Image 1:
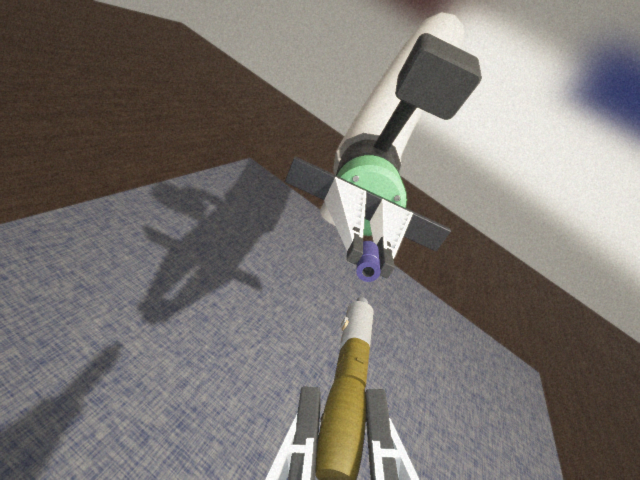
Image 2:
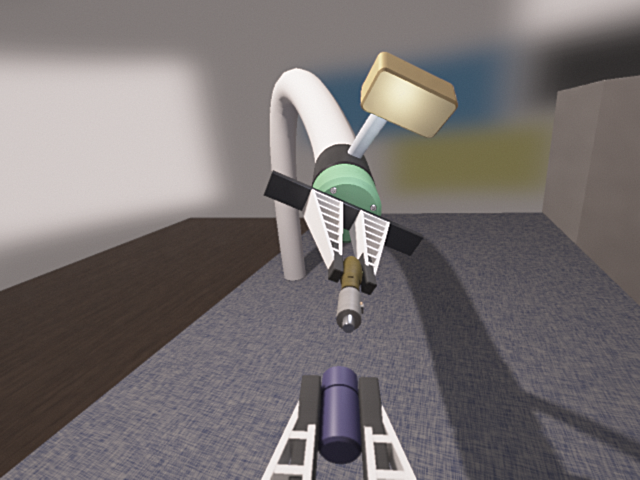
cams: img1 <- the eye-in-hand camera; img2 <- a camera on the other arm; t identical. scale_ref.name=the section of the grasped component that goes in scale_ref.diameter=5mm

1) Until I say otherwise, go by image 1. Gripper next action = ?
Tilt the grasped component's back end 6 deg right and 5 deg towards the camera, pivoting on its leading end. Move the grasped component 3.2 mm right and 1.3 mm away from the camera. Then guide it straight in.
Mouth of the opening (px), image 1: (368, 272)
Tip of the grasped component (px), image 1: (361, 301)
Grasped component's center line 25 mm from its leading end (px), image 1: (354, 347)
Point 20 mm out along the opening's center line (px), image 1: (369, 296)
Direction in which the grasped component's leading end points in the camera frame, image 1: [0.22, -0.52, 0.83]
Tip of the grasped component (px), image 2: (348, 328)
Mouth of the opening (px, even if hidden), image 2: (339, 379)
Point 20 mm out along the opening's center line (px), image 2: (339, 337)
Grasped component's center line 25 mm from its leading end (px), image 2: (349, 298)
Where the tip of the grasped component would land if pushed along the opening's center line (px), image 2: (350, 380)
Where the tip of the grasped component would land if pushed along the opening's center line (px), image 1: (361, 269)
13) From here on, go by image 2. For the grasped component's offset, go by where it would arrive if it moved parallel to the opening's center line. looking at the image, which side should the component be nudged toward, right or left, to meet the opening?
left
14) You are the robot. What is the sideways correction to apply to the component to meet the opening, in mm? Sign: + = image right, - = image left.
-3.4 mm
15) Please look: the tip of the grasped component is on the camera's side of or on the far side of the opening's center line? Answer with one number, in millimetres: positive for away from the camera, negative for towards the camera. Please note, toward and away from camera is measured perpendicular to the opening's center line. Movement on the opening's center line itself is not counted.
0.4
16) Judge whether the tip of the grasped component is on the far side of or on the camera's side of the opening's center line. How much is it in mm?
0.4 mm to the far side
